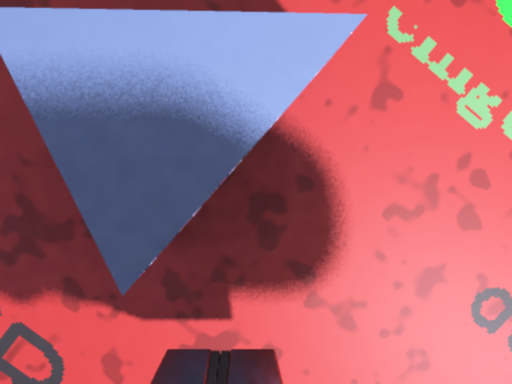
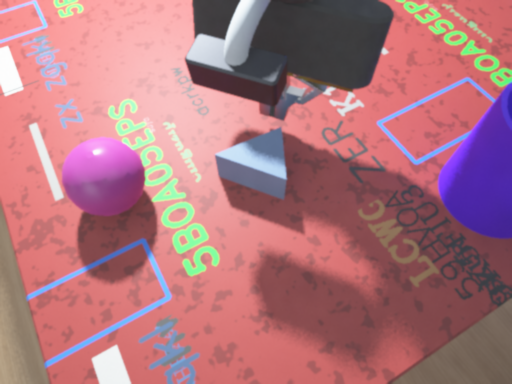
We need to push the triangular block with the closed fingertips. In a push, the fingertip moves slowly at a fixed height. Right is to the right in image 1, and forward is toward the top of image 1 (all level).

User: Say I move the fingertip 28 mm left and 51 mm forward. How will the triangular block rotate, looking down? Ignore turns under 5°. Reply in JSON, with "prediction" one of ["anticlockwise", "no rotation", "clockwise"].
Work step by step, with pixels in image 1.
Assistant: The push goes from [221, 369] to [79, 129].
In image 1, it goes mostly up.
The center of mass is at [176, 118].
The push's line passes left of the center of mass.
Pushing up, left of the center of mass, turns it clockwise.
Answer: {"prediction": "clockwise"}

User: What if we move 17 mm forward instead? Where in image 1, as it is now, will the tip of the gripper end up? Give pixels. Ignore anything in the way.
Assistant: [220, 294]
